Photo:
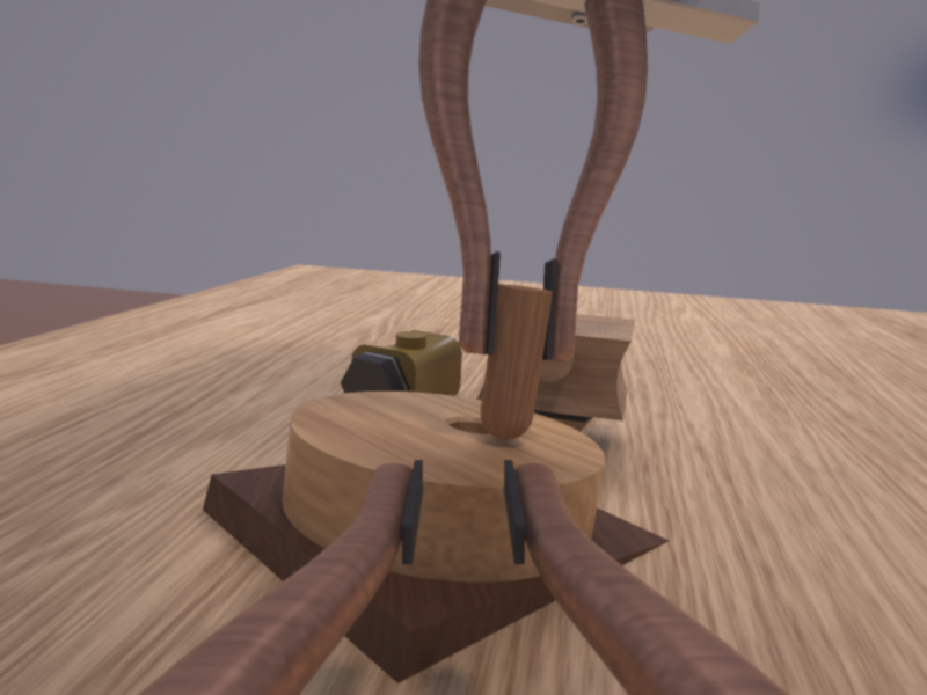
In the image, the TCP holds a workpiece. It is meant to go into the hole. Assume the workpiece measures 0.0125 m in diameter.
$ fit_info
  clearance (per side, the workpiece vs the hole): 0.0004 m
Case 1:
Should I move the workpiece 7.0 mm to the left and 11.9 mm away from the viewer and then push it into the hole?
Yes. It's already straight, so go ahead.
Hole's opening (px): [475, 425]
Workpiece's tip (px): [502, 438]
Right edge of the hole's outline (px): [501, 429]
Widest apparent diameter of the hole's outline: 53 px
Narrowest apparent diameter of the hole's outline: 14 px
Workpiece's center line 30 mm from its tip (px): [521, 312]
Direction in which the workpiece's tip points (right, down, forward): [-0.13, 0.98, 0.16]
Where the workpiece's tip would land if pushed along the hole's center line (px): [502, 442]
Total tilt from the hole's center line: 0°
